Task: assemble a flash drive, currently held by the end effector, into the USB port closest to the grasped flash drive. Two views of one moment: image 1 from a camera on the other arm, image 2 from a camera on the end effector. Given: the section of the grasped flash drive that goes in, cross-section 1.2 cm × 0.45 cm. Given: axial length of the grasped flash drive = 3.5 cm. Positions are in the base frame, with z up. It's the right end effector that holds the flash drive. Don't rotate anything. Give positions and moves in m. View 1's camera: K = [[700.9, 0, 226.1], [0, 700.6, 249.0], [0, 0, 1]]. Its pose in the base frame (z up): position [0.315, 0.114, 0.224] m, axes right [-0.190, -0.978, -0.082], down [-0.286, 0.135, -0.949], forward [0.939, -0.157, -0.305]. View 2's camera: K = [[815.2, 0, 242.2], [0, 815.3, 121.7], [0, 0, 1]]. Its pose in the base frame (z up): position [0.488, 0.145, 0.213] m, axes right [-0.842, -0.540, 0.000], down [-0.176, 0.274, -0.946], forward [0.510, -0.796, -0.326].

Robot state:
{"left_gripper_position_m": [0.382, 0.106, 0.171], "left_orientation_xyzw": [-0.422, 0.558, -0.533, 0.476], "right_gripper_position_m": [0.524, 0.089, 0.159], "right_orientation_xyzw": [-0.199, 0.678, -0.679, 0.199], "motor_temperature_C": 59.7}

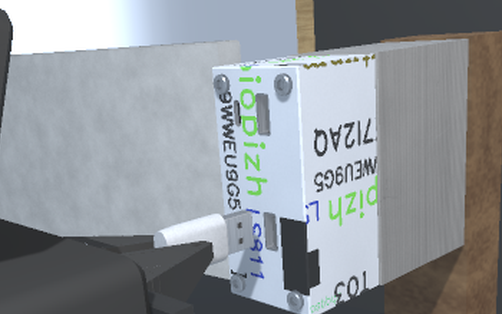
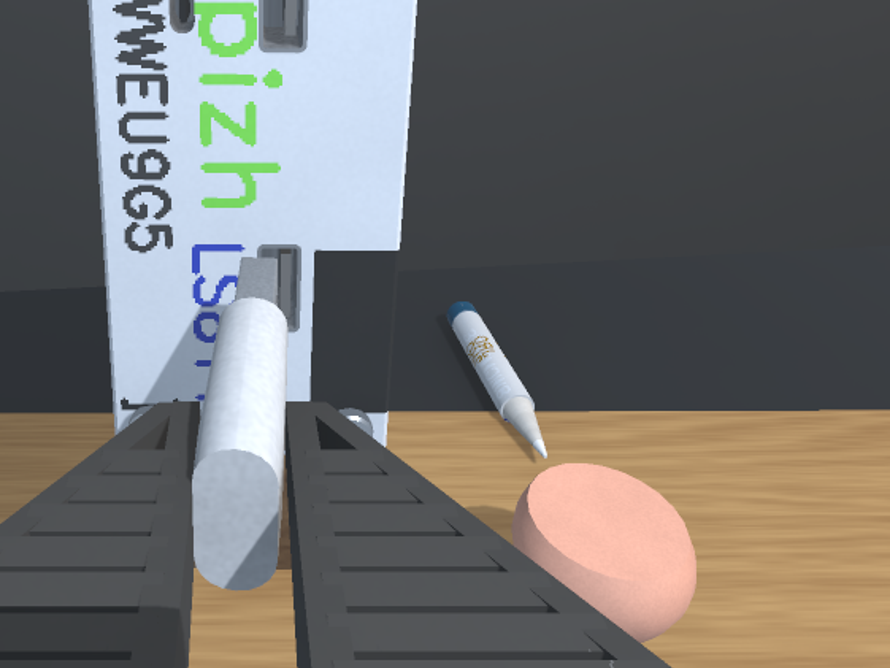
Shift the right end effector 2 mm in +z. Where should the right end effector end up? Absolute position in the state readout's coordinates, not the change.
[0.524, 0.089, 0.161]

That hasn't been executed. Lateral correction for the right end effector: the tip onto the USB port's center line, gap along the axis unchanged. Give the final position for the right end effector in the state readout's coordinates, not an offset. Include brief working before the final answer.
Now at [0.524, 0.089, 0.159]
Move by [-0.002, -0.001, -0.003]
x: 0.524 - 0.002 = 0.522
y: 0.089 - 0.001 = 0.088
z: 0.159 - 0.003 = 0.156
Final answer: [0.522, 0.088, 0.156]
